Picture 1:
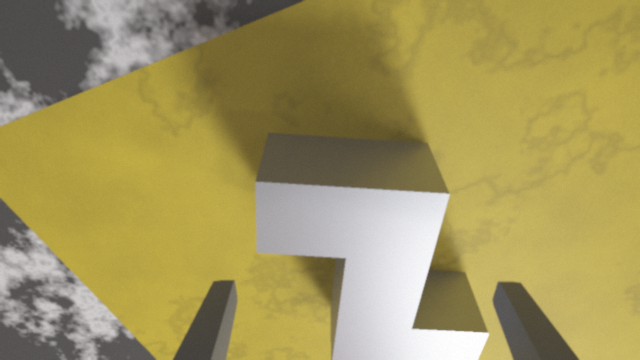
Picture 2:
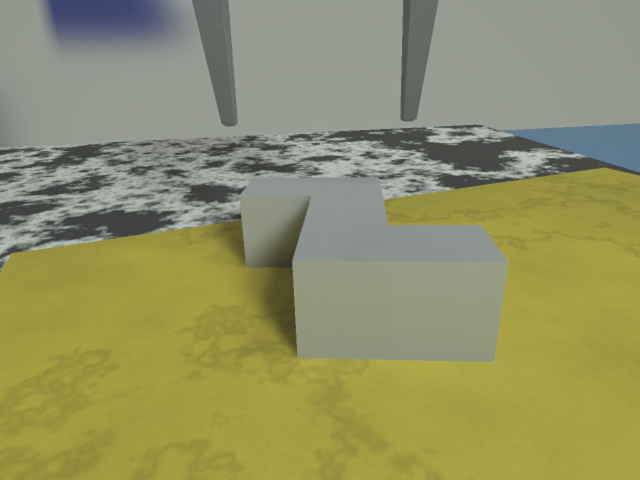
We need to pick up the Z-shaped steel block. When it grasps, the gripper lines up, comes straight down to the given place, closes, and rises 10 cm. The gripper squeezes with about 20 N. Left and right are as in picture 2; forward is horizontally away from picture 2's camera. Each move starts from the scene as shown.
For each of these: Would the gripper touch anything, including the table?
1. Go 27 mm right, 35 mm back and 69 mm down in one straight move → Yes.
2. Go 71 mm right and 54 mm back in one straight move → No.
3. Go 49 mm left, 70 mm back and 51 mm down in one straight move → Yes.
